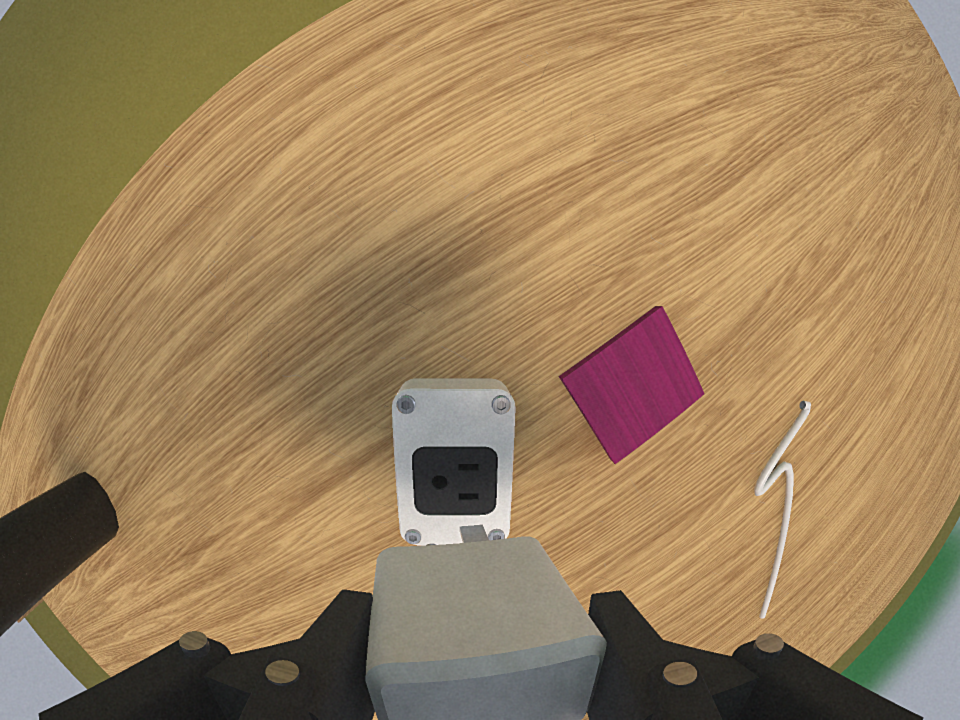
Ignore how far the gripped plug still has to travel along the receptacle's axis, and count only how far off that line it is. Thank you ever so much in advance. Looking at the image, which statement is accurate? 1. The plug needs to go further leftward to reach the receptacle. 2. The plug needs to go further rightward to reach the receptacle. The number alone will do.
2

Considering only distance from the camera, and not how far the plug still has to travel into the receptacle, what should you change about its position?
Move it farther from the camera

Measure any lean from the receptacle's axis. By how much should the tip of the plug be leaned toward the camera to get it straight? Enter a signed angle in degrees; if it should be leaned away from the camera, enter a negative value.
5°

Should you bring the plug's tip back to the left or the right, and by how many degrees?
The right, 6°
